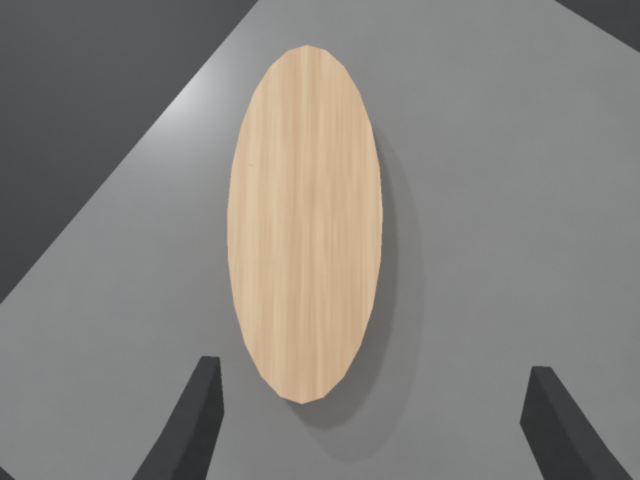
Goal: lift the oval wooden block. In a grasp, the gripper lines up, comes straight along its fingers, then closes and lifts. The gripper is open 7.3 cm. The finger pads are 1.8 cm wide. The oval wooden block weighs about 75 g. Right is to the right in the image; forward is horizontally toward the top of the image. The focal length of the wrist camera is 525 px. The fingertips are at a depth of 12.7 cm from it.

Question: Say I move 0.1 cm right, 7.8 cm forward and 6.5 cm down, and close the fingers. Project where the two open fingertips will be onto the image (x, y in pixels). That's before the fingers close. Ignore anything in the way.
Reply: (266, 166) and (453, 170)

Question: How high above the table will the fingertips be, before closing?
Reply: 1.9 cm

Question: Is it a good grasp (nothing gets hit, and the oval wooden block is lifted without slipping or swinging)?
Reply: No

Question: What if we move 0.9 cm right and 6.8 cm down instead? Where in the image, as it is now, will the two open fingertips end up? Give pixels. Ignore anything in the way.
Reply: (283, 370) and (481, 376)
